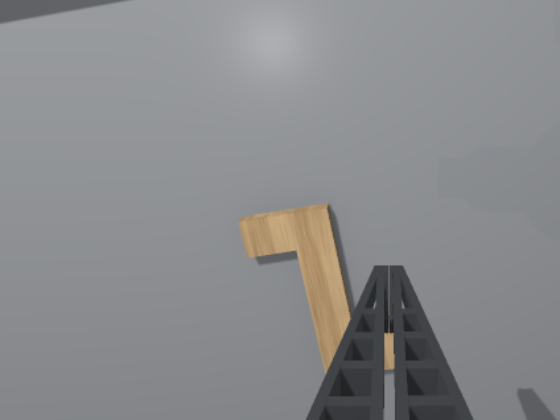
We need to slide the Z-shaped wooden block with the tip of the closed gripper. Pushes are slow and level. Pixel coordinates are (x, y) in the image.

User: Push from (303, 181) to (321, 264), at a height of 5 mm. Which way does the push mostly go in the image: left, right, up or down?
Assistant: down

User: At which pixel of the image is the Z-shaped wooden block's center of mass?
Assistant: (327, 293)

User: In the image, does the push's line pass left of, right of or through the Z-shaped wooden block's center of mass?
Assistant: Through it

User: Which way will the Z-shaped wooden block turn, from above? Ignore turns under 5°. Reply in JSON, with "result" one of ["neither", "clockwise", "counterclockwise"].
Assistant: {"result": "neither"}
